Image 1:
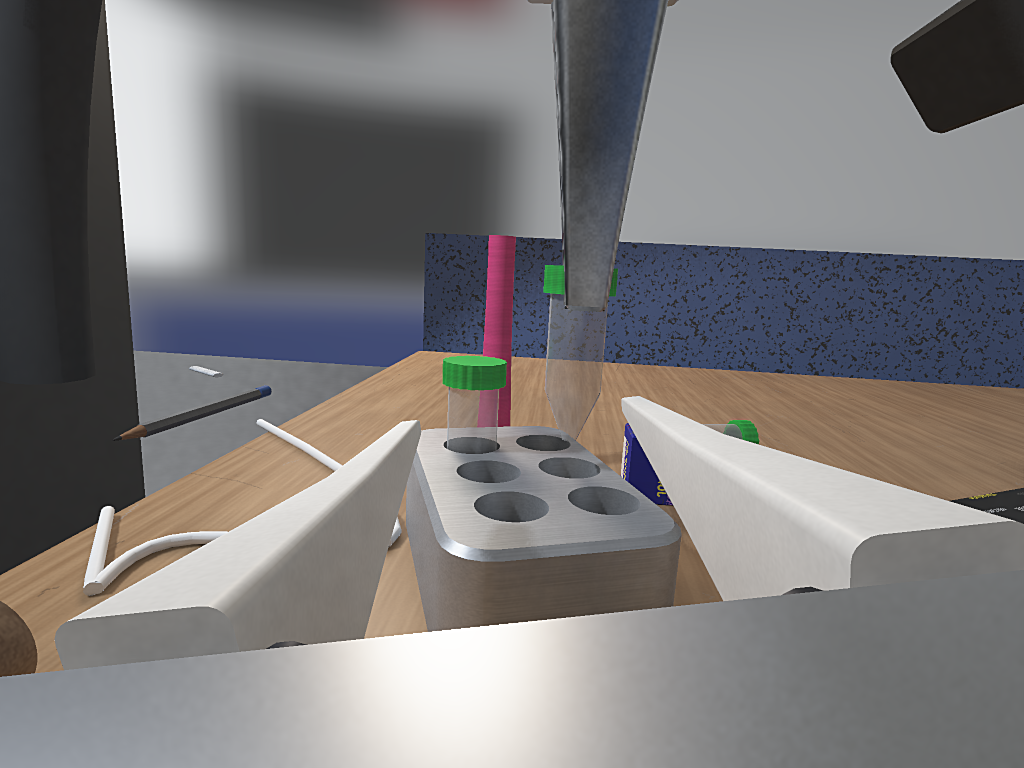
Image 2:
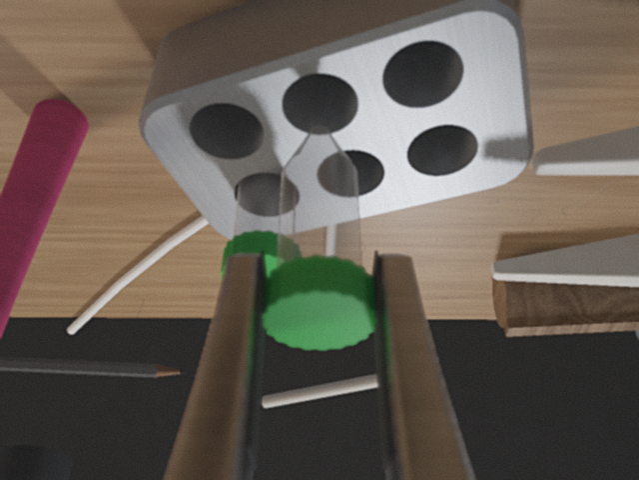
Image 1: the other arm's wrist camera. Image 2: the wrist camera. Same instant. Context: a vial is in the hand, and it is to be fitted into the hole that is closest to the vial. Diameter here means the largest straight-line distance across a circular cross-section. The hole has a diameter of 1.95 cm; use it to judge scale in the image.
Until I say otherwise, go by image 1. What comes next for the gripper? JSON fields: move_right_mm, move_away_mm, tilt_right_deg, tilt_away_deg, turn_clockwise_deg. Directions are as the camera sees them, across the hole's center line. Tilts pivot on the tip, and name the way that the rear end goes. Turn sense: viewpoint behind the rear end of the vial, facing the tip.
{"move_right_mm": 0.7, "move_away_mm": -0.2, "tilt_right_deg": 0, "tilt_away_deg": 0, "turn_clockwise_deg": 0}
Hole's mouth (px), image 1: (569, 467)
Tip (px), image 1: (569, 439)
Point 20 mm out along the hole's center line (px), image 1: (573, 405)
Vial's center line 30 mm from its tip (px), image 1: (575, 344)
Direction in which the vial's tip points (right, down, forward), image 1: [-0.05, 0.98, 0.19]
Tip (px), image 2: (319, 132)
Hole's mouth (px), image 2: (320, 105)
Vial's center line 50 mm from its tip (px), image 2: (319, 310)
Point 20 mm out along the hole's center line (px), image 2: (320, 162)
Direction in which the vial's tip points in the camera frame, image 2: [0.00, -0.79, 0.62]
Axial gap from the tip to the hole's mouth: 9.0 mm
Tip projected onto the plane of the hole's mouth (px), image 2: (319, 108)
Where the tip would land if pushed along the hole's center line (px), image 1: (567, 466)
